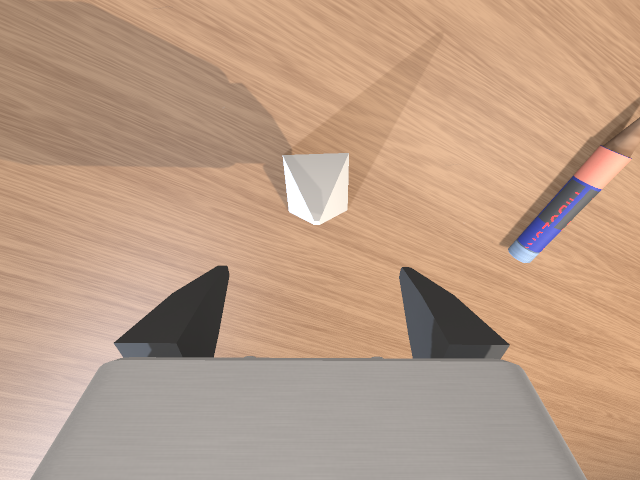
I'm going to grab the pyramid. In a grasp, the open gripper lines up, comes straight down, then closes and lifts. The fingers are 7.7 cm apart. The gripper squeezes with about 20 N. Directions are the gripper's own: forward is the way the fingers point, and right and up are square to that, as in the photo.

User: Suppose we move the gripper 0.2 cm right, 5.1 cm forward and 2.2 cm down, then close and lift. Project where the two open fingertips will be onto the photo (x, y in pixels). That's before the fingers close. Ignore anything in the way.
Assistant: [256, 240] and [378, 242]

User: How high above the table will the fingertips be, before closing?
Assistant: 3.1 cm

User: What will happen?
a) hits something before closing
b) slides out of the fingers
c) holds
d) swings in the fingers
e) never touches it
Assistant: e
